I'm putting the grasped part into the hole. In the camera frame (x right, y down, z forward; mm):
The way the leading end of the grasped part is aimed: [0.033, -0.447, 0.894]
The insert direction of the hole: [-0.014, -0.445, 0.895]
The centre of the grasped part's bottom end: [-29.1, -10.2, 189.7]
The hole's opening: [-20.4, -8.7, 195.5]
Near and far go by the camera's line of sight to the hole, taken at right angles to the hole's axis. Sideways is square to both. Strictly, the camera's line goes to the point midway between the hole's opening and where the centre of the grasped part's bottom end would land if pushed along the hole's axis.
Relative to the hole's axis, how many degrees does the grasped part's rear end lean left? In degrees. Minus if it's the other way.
3
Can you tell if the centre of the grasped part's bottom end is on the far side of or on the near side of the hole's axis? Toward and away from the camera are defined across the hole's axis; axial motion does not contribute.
near side
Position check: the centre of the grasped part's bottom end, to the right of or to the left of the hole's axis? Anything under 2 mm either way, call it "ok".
left
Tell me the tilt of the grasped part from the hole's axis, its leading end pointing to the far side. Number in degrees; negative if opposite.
-1
